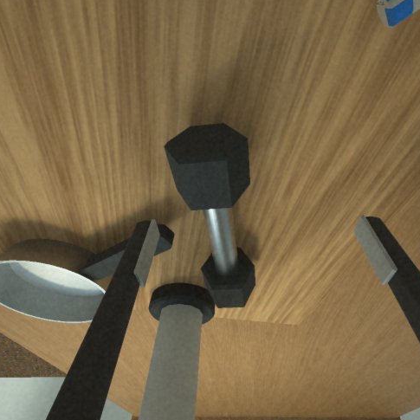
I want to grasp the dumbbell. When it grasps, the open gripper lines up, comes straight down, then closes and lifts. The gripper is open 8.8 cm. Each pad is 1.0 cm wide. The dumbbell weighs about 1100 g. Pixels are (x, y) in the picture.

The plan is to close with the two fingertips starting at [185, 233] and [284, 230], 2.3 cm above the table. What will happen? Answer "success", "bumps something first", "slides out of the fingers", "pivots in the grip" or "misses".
success
